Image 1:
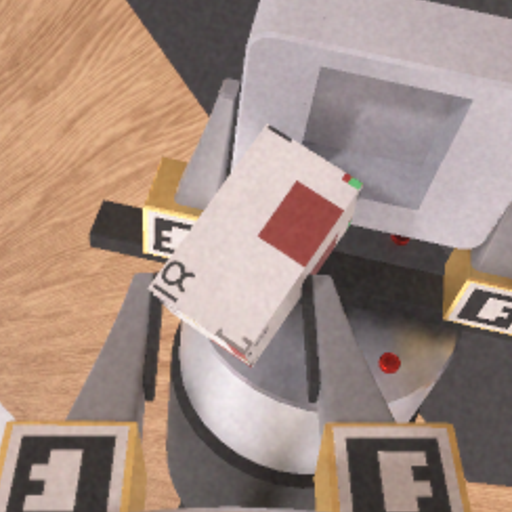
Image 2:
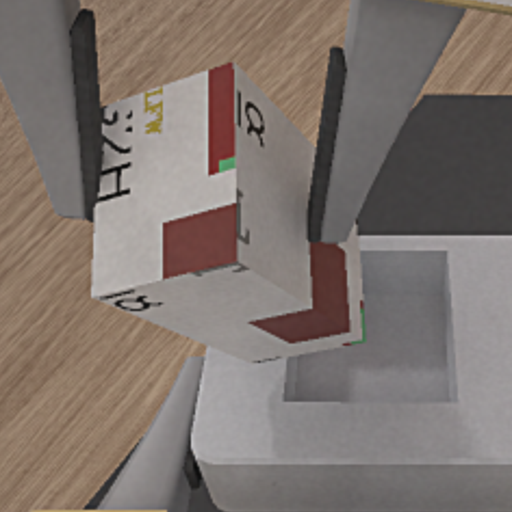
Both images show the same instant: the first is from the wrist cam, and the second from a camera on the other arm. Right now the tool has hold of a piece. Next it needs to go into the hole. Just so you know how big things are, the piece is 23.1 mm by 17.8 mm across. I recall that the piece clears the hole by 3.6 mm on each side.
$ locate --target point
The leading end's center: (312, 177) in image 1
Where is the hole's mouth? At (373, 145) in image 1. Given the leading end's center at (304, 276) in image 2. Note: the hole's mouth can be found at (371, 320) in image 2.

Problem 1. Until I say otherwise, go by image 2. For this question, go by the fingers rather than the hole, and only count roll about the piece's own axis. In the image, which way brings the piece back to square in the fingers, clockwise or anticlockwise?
clockwise
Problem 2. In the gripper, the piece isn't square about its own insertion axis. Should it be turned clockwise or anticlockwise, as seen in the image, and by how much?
clockwise, 5°
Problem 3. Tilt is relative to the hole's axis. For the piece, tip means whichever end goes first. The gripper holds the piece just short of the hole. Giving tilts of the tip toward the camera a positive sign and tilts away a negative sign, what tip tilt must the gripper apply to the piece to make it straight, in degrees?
+20°
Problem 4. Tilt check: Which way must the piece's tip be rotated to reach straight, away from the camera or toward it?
The tip must be rotated 20° toward the camera.
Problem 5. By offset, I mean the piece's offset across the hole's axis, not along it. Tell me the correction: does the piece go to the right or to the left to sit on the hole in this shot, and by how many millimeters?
To the right, 9.6 millimeters
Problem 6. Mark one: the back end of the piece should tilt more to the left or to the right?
right
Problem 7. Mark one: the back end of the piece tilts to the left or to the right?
left
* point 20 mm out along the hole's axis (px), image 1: (360, 236)
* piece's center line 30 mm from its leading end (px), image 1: (210, 321)
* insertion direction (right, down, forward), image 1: [0.20, -0.83, 0.52]
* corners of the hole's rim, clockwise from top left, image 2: (297, 250), (447, 250), (458, 402), (282, 402)
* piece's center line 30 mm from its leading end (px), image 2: (174, 186)
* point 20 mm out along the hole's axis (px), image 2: (370, 225)
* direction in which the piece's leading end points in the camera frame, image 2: [0.37, 0.24, 0.90]
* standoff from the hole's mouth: 10.1 mm
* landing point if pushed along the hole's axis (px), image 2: (309, 321)
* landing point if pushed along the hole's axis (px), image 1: (320, 134)
